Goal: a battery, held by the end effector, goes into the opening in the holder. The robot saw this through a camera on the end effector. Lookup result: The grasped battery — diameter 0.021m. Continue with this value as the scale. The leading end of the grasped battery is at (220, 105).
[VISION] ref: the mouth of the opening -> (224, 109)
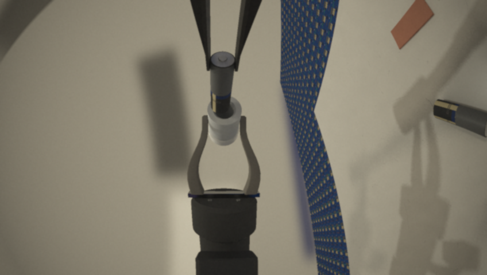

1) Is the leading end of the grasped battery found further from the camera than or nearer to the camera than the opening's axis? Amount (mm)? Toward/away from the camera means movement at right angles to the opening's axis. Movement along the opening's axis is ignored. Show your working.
Tip at (220, 105), opening at (224, 109)
Gap along the axis ≈ 4.3 mm
Pushed straight in, it lands at (220, 107)
Its miss has a component of 1.5 px further from the camera
Scale that way ≈ 0.76 px/mm
Offset = 1.5 / 0.76 = 2.0 mm
Final answer: 2.0 mm further

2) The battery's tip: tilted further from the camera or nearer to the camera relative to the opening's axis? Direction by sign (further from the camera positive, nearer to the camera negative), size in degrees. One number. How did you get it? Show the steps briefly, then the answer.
If it were straight, the battery would be seen about 31° from end-on
It's seen about 33° from end-on
Its back end leans 33 - 31 = 2° further from the camera, so its tip points nearer to the camera
Final answer: -2

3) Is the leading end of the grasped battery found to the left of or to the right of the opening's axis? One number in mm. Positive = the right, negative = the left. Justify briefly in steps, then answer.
Tip at (220, 105), opening at (224, 109)
Gap along the axis ≈ 4.3 mm
Pushed straight in, it lands at (220, 107)
Its miss has a component of 4.4 px to the left
Scale that way ≈ 0.88 px/mm
Offset = 4.4 / 0.88 = 5.0 mm
Final answer: -5.0
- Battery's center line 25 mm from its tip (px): (220, 92)
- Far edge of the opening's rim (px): (224, 101)
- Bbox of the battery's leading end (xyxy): [210, 98, 229, 113]
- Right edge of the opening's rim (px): (234, 109)
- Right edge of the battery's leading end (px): (229, 106)
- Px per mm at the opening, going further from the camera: 0.8
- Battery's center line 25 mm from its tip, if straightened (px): (220, 92)
